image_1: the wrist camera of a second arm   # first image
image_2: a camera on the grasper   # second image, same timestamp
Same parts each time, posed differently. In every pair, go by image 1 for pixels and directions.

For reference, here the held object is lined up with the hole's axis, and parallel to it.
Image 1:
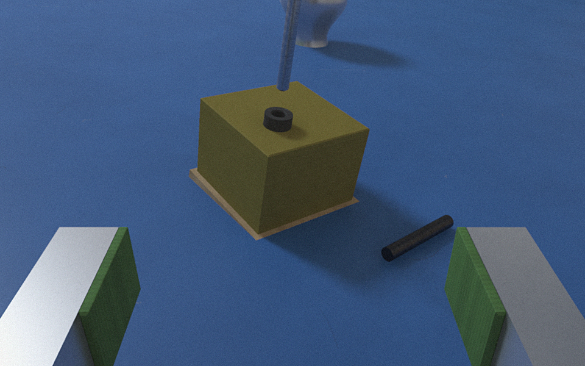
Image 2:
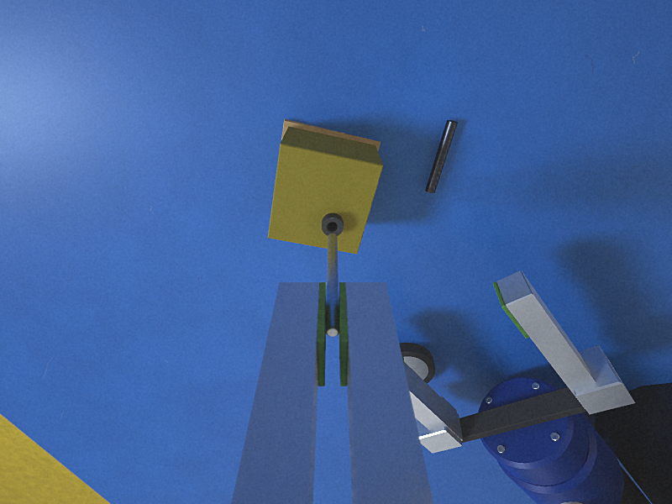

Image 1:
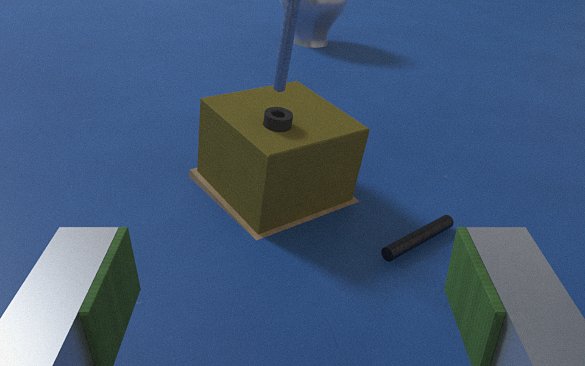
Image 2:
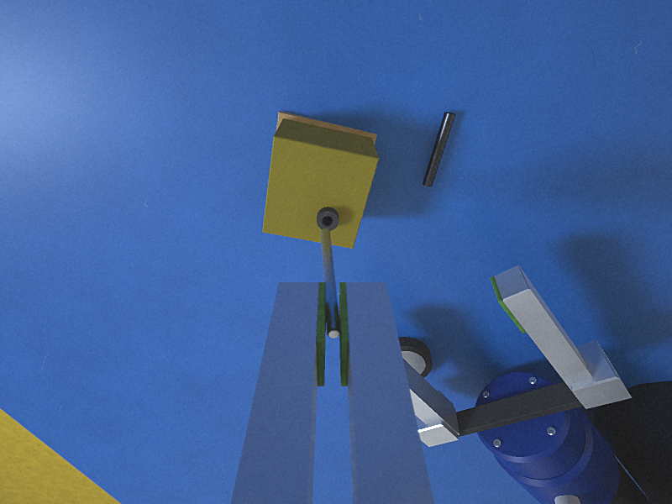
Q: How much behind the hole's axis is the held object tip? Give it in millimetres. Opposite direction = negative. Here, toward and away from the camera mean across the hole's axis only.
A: 0.1

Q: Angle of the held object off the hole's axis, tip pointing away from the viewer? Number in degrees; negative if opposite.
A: 3.9

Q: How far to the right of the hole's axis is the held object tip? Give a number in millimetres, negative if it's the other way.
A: -1.2
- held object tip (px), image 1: [278, 89]

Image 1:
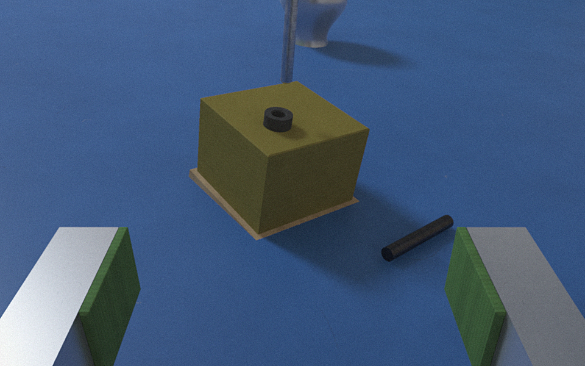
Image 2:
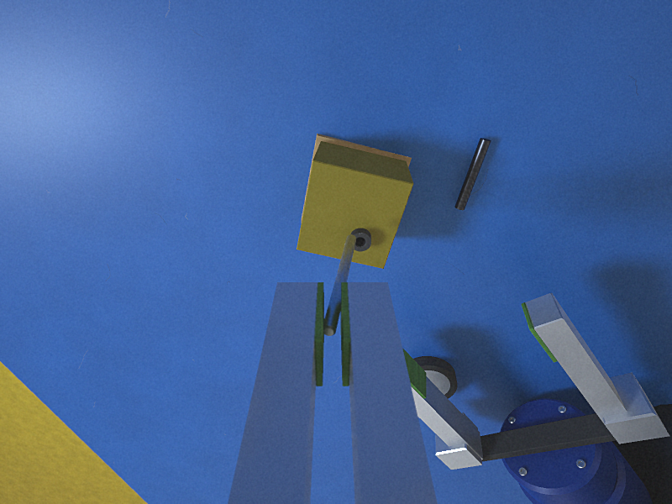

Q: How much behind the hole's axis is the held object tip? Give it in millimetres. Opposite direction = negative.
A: 8.3

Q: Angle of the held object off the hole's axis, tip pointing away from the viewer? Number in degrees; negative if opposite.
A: -3.3

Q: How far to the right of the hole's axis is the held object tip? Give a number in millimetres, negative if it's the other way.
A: 1.1
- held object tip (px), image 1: [286, 82]

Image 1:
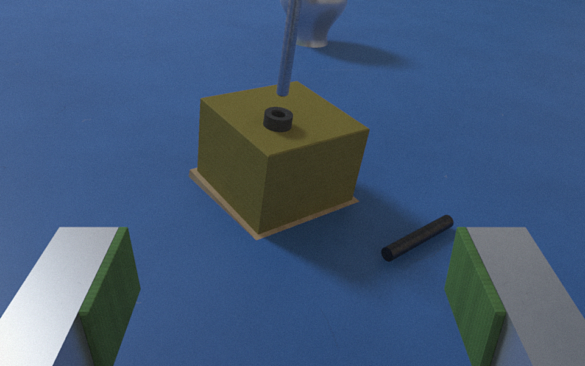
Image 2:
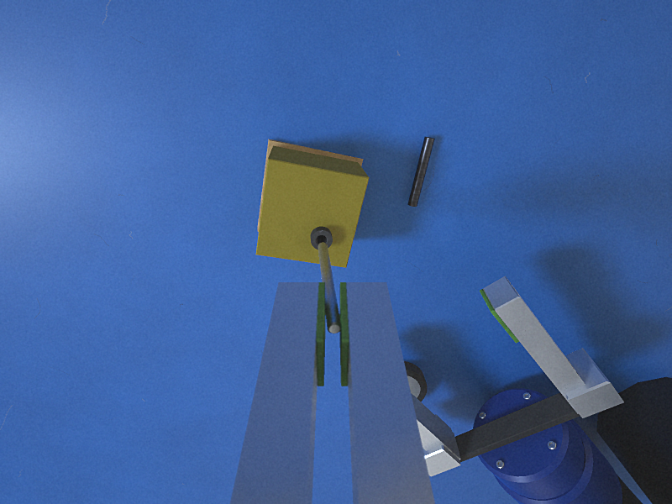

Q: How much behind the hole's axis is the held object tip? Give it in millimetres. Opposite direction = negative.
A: 0.2

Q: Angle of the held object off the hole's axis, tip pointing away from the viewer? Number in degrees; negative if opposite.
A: 0.0

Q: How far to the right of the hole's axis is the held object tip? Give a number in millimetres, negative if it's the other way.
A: 0.2
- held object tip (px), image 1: [282, 94]

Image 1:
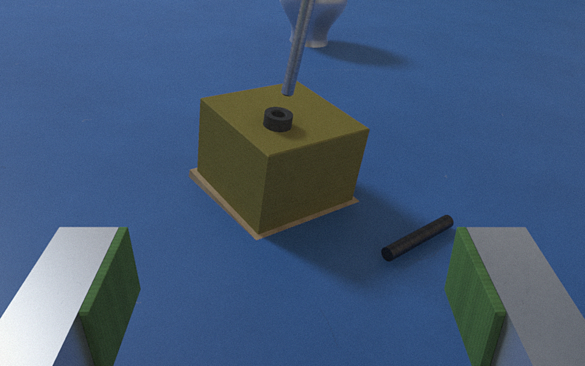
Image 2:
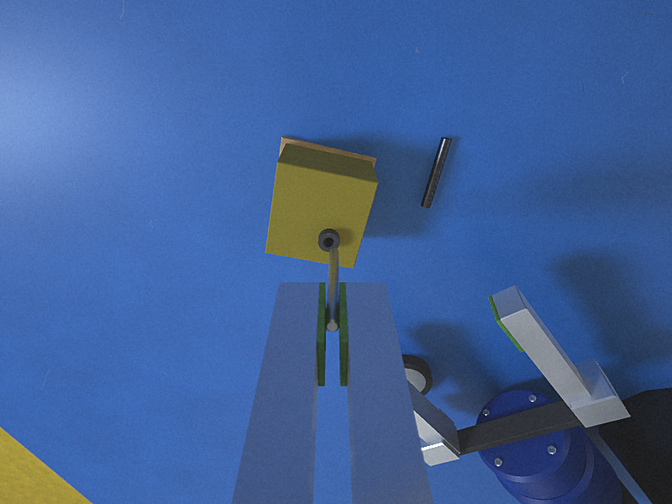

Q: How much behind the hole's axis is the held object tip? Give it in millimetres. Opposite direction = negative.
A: -1.7

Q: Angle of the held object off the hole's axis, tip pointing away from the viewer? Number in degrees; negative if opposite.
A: -7.0

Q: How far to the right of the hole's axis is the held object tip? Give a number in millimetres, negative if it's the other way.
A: 1.9
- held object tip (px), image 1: [286, 94]

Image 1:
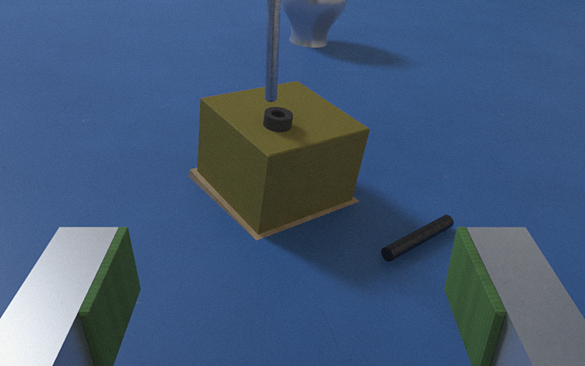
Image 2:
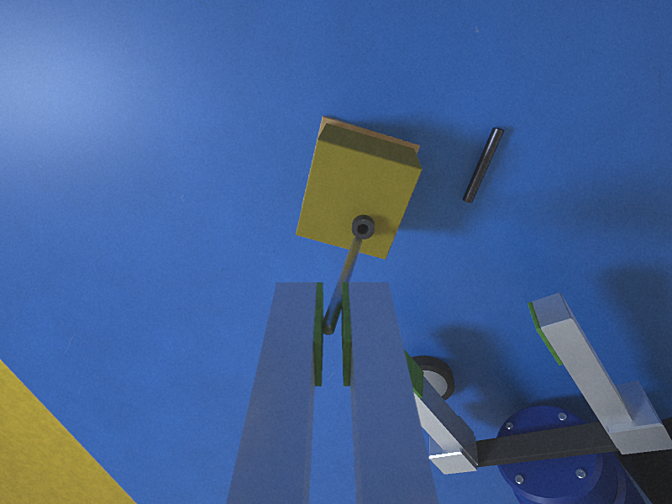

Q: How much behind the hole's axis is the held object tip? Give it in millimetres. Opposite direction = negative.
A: -1.1

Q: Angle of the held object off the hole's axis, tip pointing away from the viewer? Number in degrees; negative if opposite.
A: -4.8

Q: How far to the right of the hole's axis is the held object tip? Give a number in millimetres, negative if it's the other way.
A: -3.6
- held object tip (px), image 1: [270, 100]
